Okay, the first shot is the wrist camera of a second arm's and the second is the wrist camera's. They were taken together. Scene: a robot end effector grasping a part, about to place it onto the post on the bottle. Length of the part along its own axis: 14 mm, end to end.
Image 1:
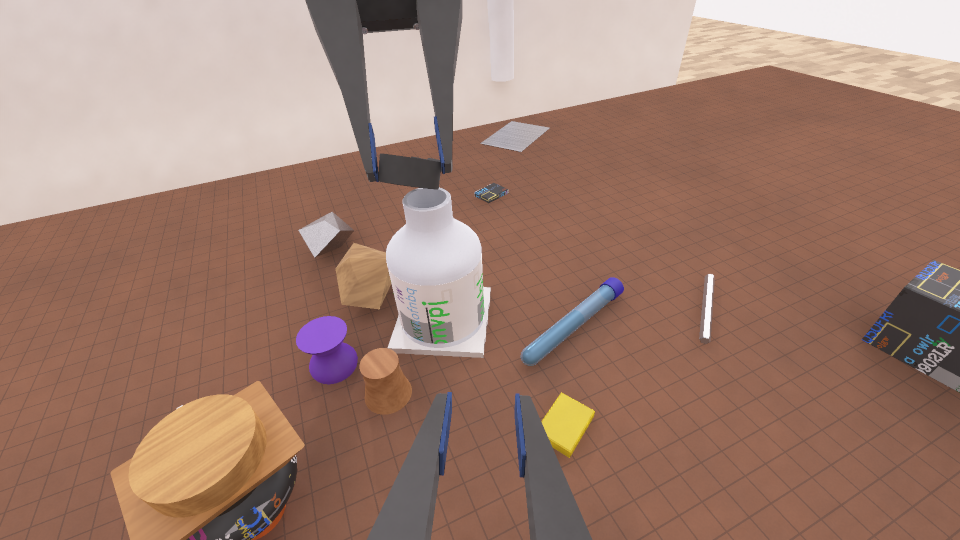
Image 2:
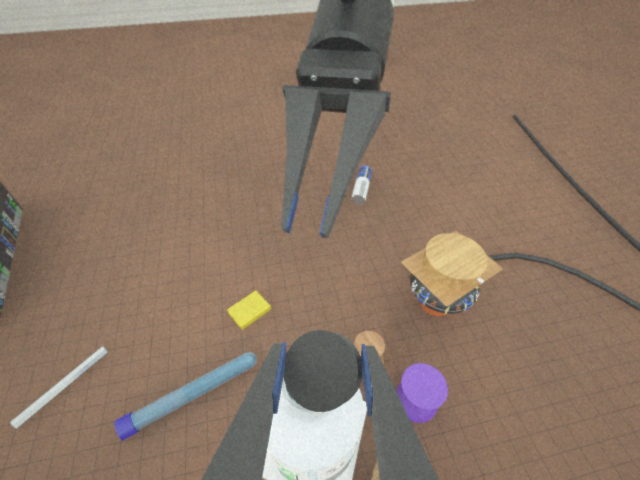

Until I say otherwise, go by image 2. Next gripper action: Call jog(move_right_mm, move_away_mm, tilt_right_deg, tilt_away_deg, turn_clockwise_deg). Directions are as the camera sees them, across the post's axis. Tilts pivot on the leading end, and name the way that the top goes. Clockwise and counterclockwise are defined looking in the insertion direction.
jog(-8.4, -2.0, 15, 24, 0)

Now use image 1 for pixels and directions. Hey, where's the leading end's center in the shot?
(408, 185)

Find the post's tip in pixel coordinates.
(426, 197)

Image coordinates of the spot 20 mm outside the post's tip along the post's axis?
(421, 162)

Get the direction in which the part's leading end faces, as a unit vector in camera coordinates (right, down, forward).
[-0.14, 0.96, 0.22]

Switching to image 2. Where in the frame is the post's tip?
(308, 381)

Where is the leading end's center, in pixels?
(327, 368)

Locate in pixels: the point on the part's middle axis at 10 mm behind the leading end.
(321, 369)

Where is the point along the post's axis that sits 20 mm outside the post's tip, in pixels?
(307, 363)

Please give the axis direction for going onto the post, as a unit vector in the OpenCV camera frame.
[0.00, 0.67, 0.74]

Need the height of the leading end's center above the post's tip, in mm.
9.8 mm

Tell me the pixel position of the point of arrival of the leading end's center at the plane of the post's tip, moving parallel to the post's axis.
(327, 377)

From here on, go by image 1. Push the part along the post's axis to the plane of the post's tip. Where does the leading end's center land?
(411, 201)
